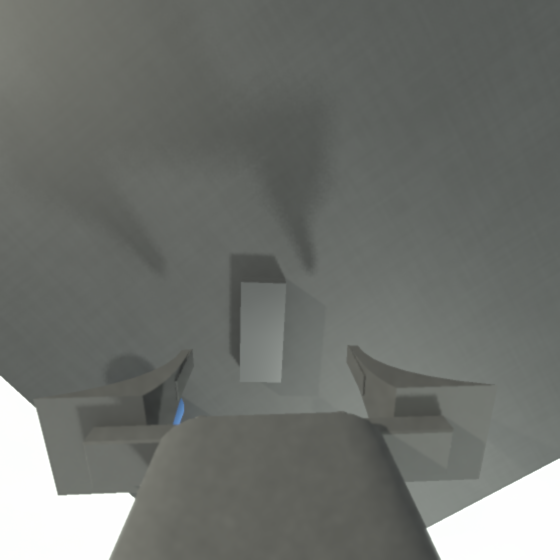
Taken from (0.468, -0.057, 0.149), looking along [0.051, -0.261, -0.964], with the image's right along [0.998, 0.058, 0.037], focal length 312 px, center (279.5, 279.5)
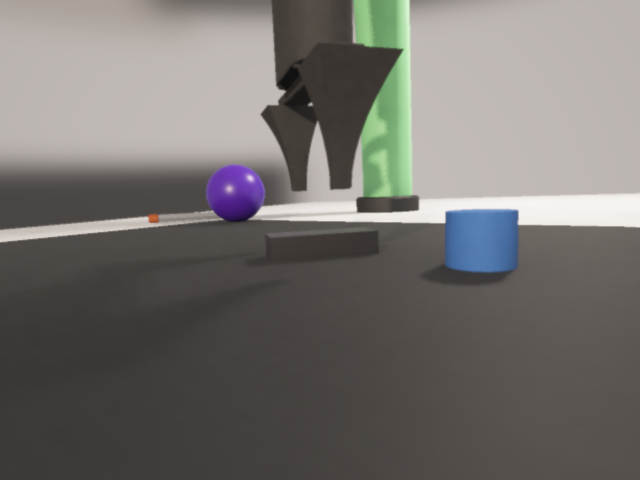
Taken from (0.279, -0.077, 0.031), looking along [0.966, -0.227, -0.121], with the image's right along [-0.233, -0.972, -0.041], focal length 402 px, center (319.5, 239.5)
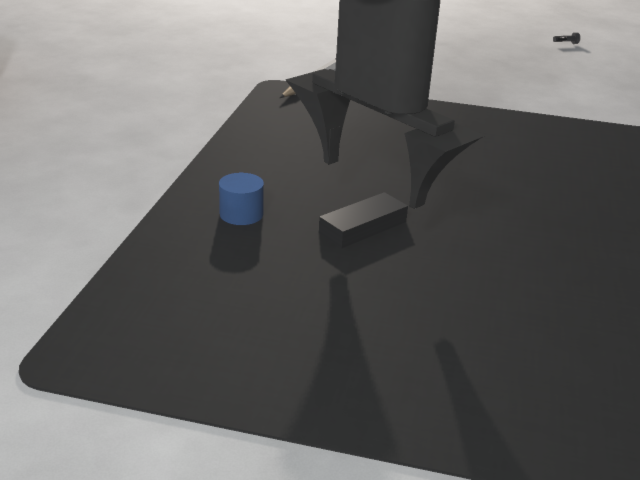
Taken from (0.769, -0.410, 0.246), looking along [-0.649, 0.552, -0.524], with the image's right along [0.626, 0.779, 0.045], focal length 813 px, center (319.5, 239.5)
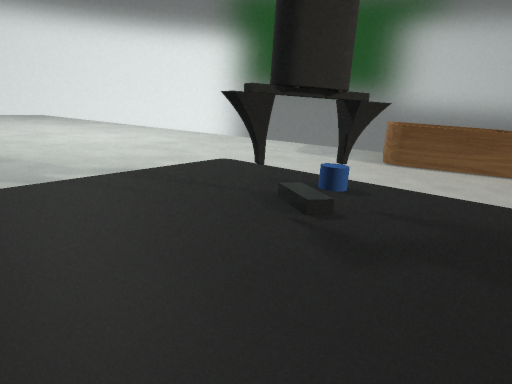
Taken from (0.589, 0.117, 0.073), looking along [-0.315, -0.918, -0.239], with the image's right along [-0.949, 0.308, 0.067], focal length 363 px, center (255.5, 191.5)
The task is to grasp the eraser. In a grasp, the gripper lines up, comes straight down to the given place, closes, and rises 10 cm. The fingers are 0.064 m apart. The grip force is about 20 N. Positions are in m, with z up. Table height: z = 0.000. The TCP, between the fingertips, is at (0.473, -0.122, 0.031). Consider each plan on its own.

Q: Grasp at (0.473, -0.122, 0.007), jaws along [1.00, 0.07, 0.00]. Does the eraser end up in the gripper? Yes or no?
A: Yes

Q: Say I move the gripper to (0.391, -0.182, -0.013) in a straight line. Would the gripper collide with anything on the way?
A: Yes.

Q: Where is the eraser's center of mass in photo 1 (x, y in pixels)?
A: (262, 329)

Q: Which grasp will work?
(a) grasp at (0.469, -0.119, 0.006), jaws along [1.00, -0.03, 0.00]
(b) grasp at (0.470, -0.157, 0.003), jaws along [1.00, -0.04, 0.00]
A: (a)

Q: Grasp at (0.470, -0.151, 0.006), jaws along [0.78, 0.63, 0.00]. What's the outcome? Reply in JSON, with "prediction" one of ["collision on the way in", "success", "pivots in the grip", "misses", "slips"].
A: {"prediction": "slips"}

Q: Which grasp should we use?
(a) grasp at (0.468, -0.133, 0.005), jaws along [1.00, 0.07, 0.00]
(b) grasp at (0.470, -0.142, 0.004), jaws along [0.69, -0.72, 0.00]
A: (a)

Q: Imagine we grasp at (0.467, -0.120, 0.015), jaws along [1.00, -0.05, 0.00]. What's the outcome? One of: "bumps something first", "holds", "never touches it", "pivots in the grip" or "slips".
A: never touches it

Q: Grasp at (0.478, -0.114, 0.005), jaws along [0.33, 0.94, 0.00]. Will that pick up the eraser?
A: No.

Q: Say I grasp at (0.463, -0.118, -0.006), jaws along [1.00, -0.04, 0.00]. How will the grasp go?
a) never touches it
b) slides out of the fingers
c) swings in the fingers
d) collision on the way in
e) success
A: d

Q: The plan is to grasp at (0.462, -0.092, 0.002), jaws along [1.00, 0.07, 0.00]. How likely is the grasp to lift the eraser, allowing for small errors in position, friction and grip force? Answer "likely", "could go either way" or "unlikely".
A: could go either way
